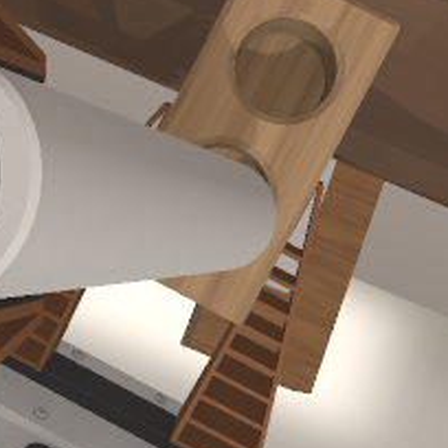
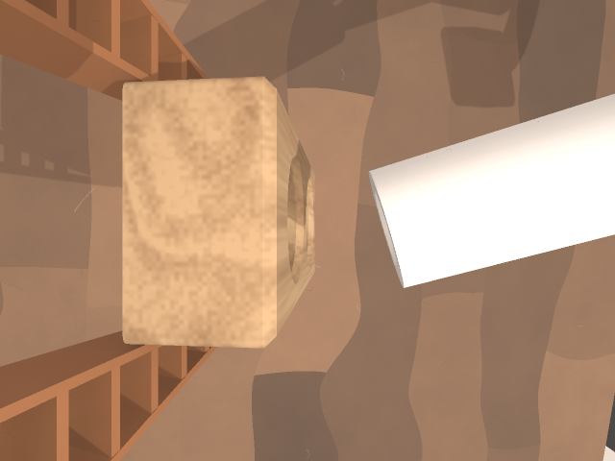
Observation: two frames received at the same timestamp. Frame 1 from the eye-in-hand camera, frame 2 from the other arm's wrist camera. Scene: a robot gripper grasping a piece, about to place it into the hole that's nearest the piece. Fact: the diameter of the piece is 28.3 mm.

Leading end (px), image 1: (221,215)
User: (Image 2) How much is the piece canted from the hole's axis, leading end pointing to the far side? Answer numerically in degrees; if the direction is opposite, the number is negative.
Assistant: 4.3
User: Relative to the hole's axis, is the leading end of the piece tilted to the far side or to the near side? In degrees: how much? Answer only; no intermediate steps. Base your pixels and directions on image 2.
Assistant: 4.3° to the far side
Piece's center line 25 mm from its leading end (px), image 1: (191,211)
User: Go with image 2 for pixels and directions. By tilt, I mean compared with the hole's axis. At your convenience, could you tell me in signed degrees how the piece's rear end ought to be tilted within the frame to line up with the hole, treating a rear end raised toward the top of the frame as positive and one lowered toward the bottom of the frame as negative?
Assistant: -16.3°
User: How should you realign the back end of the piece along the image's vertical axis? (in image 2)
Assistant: Tilt it down
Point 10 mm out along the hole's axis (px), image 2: (336,218)
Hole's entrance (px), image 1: (219,193)
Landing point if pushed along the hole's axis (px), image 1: (219,213)
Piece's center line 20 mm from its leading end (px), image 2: (472,204)
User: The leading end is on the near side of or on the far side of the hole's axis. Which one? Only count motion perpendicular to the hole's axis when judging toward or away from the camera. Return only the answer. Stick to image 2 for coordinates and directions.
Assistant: Near side
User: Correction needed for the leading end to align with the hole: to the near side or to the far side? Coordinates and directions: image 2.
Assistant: Far side
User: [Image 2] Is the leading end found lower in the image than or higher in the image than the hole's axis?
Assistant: Lower
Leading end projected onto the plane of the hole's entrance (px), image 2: (294,229)
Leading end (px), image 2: (385,229)
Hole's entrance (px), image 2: (297,218)
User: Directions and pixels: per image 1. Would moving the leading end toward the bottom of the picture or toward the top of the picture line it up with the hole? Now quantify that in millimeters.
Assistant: 5.4 mm up
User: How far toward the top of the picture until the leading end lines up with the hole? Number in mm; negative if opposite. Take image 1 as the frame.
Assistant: 5.4
